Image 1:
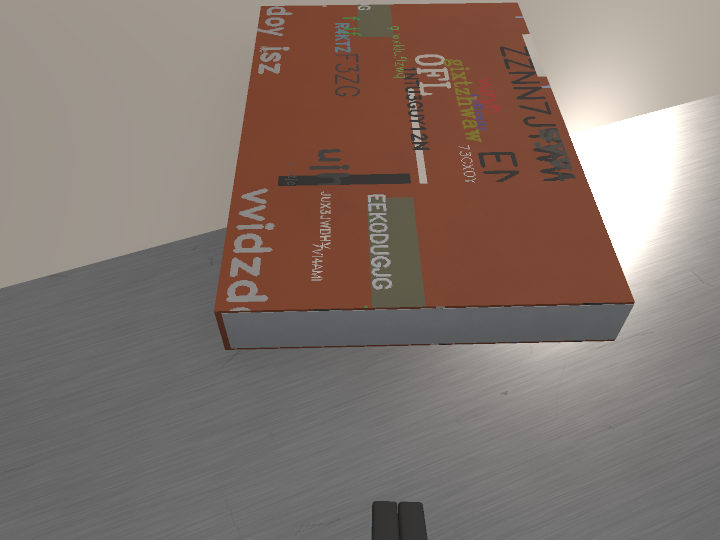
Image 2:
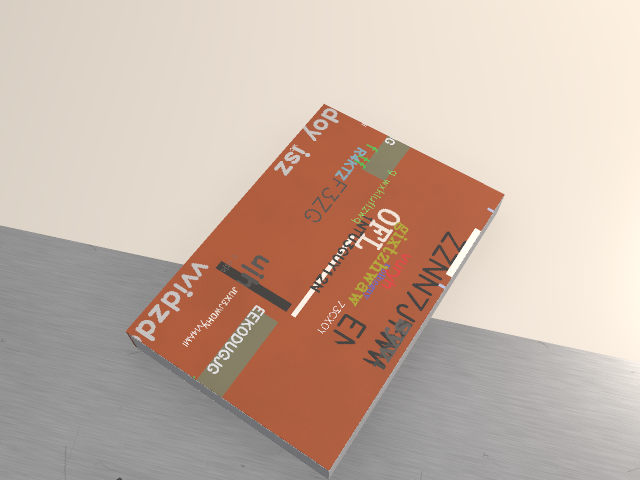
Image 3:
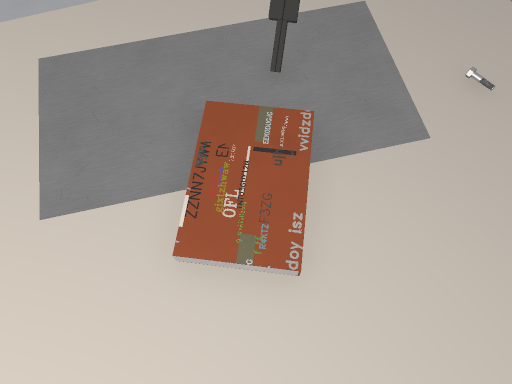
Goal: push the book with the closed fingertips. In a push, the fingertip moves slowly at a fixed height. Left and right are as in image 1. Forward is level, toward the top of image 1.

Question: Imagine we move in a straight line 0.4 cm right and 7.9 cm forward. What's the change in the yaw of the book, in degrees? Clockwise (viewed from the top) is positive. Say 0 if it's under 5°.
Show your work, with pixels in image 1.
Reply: The push goes from [397, 518] to [399, 280].
In image 1, it goes mostly up.
The center of mass is at [402, 139].
The push's line passes through the center of mass.
Pushing up, through the center of mass, slides it with almost no turn.
Answer: 0

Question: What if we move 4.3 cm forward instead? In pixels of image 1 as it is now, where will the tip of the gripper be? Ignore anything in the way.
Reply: [391, 372]

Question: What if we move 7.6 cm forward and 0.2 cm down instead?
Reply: [388, 291]
